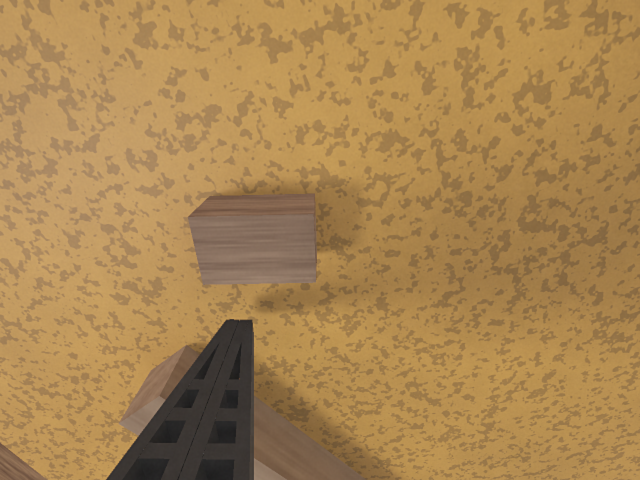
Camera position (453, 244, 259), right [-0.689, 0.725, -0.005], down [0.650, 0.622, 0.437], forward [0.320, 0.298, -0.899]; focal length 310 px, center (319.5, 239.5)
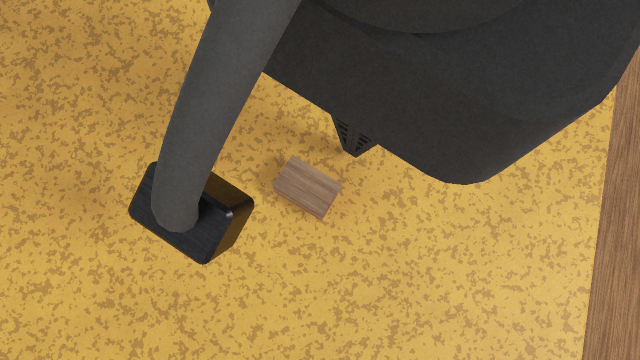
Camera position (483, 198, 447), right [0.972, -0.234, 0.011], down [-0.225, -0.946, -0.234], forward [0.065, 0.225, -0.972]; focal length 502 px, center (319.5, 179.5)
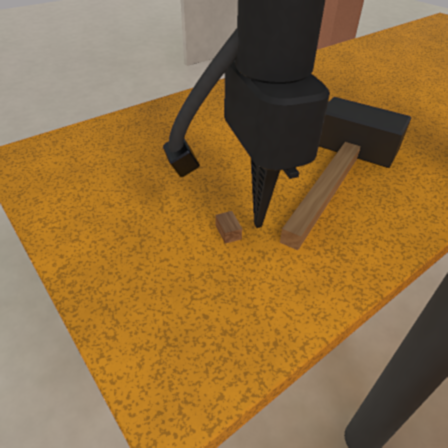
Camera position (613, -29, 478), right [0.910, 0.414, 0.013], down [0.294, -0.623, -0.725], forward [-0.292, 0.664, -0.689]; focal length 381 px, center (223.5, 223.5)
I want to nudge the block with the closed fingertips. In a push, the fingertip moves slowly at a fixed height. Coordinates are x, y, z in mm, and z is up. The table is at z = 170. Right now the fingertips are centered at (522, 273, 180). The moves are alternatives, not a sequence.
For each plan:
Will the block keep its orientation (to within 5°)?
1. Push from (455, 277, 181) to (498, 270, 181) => No.
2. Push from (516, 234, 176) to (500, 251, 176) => Yes.
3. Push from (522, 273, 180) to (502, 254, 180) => No.
